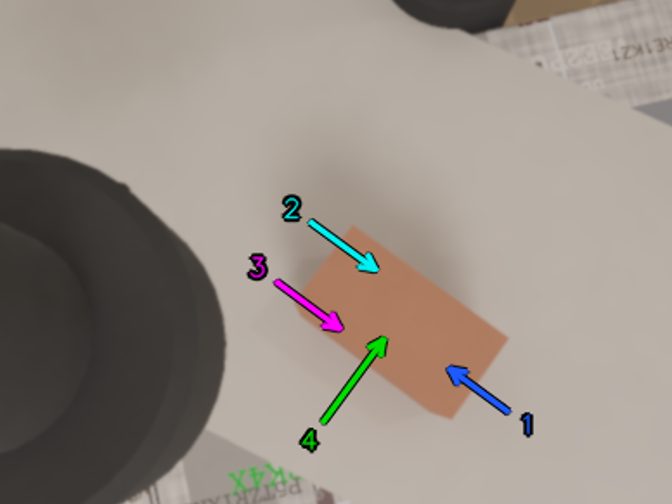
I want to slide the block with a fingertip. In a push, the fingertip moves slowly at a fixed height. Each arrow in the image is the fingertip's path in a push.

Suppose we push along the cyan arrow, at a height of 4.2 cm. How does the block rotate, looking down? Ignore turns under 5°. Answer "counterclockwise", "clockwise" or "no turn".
clockwise
